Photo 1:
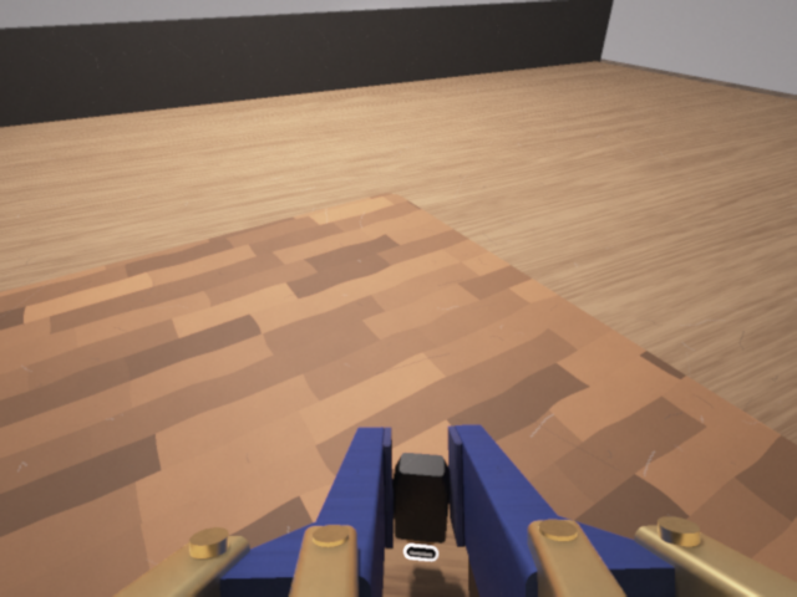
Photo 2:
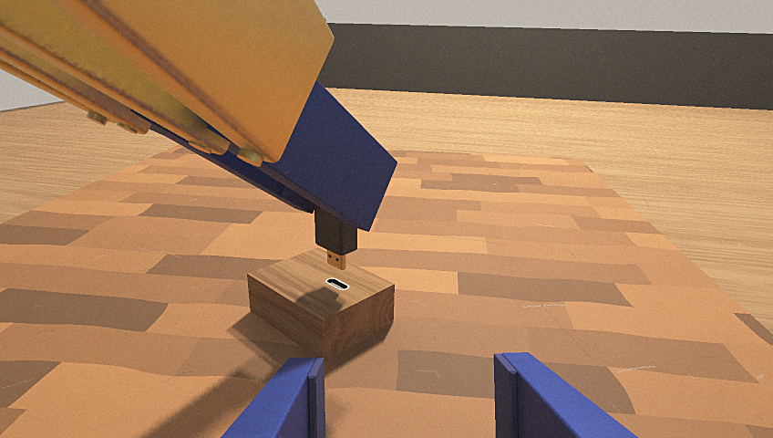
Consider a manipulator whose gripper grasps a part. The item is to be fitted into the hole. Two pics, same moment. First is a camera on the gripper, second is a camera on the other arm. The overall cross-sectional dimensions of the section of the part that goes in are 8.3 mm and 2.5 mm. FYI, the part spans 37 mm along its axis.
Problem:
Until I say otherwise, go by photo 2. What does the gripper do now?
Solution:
It's lined up and straight, so push it straight in.
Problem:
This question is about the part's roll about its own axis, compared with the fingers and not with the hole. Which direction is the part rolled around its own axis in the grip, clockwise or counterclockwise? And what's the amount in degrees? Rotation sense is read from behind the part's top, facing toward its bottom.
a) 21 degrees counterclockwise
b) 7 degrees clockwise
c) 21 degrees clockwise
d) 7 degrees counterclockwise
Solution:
b
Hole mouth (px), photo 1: (421, 552)
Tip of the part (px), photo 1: (420, 540)
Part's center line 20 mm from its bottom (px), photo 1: (421, 502)
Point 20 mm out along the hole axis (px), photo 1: (422, 516)
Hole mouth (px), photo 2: (337, 284)
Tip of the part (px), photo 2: (336, 265)
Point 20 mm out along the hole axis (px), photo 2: (336, 230)
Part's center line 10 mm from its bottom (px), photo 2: (336, 238)
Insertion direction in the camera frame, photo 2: [-0.02, 0.93, 0.36]
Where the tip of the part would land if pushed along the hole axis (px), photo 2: (336, 283)
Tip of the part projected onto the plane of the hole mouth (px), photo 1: (420, 552)
